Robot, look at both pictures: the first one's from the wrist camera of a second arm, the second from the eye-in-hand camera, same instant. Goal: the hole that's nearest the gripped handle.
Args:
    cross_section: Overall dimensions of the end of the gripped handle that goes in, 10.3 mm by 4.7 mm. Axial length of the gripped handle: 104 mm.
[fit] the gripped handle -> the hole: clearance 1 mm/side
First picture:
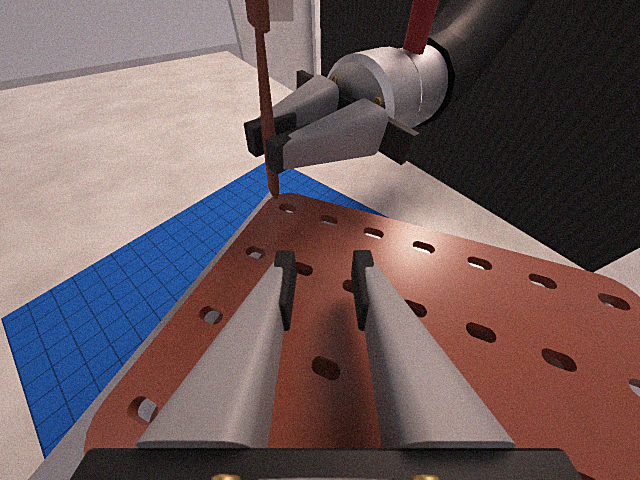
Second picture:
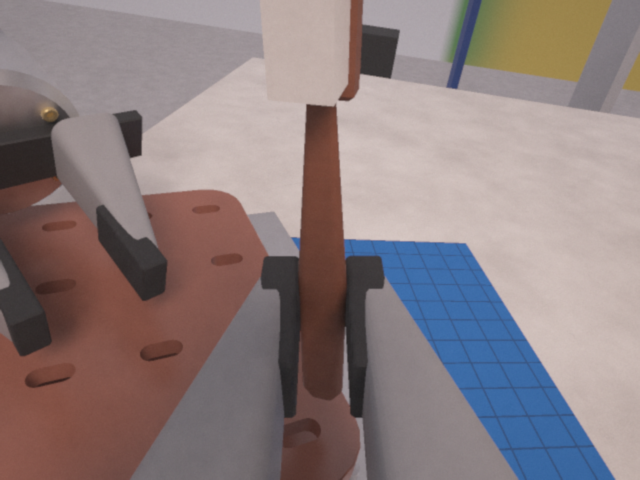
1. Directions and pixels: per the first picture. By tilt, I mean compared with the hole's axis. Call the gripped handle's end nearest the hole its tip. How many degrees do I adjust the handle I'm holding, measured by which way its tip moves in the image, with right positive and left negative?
6.1°
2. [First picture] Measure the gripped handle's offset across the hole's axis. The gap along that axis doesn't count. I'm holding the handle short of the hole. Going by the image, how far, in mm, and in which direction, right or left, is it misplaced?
6.6 mm, left
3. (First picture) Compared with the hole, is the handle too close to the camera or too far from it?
Too far
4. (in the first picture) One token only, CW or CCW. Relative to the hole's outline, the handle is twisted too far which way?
CW
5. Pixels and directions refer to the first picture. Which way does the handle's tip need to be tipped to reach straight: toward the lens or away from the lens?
Toward the lens, by 4.1°.
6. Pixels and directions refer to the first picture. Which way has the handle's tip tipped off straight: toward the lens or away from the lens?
Away from the lens, by 4.1°.
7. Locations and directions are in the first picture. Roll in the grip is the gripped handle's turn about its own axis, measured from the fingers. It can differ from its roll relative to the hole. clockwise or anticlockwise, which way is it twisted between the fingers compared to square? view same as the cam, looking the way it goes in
clockwise
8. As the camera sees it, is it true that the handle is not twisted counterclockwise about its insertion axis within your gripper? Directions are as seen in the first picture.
Yes
